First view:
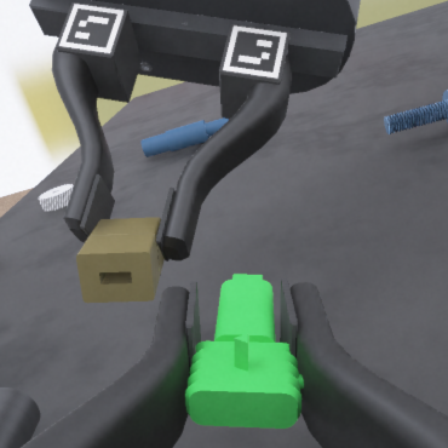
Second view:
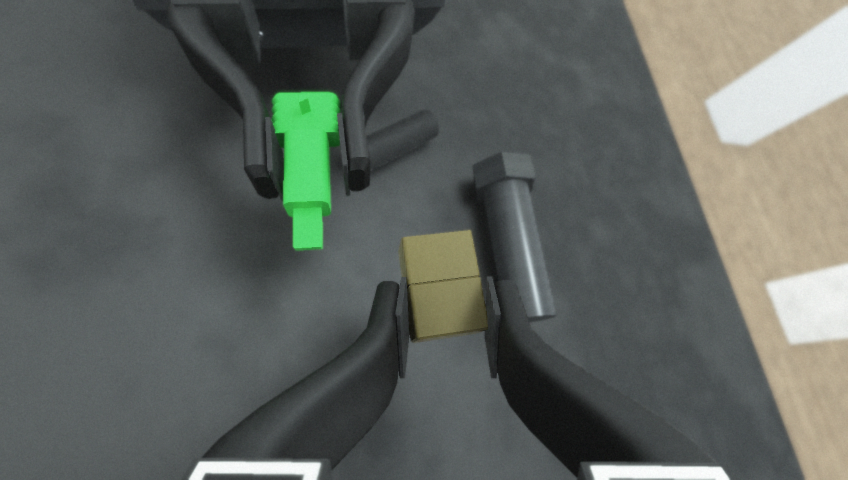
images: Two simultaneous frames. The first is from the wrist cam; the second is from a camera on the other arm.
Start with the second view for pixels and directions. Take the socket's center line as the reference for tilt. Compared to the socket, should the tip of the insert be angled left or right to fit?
Right.
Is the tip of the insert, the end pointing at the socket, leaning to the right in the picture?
No
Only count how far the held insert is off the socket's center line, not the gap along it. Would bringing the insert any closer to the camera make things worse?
Yes
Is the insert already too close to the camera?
Yes
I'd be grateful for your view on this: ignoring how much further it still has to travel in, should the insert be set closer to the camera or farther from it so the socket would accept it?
farther
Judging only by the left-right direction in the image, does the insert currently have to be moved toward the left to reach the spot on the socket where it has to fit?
No
